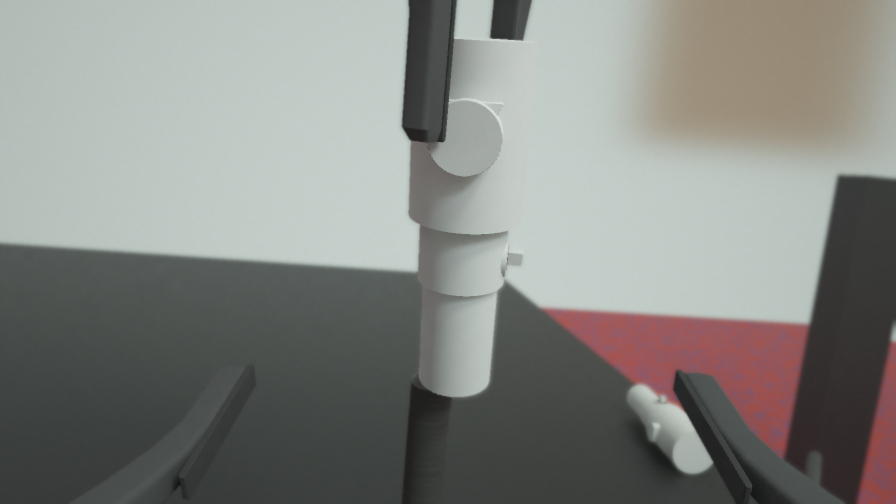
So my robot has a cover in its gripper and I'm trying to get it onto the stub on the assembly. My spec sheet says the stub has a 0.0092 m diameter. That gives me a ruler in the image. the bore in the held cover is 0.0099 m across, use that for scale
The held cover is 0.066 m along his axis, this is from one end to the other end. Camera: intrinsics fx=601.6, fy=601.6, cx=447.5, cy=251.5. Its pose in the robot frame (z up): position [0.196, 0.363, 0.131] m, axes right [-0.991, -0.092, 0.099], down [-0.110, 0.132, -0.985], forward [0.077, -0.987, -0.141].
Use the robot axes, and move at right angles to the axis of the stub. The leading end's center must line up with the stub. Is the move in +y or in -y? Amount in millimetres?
3.0 mm -y
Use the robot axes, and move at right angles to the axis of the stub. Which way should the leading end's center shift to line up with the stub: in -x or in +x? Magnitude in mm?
4.7 mm +x
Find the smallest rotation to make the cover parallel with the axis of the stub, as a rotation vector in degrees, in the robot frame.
[6, -1, 0]
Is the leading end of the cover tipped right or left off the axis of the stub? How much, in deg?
2° right
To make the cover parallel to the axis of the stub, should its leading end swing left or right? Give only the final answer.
left
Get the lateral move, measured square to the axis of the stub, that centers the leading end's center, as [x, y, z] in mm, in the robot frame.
[4.7, -3.0, 0.4]
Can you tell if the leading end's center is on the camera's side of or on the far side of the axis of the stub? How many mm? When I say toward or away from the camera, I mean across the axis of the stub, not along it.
3.3 mm to the camera's side
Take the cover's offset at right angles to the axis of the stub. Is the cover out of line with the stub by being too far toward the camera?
Yes
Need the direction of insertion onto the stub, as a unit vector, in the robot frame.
[0.00, -0.12, -0.99]
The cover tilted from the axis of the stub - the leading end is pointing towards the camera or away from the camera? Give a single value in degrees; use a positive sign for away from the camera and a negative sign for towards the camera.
+6
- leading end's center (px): [454, 377]
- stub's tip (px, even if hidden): [433, 372]
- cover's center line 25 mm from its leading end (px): [461, 266]
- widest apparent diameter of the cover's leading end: 70 px
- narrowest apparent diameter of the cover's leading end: 38 px
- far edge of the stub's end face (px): [433, 367]
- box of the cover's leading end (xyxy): [418, 359, 489, 398]
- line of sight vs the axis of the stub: 64°
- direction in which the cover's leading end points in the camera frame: [-0.05, 0.93, 0.35]
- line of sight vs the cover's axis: 58°
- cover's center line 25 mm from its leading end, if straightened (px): [465, 262]
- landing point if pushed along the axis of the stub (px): [453, 381]
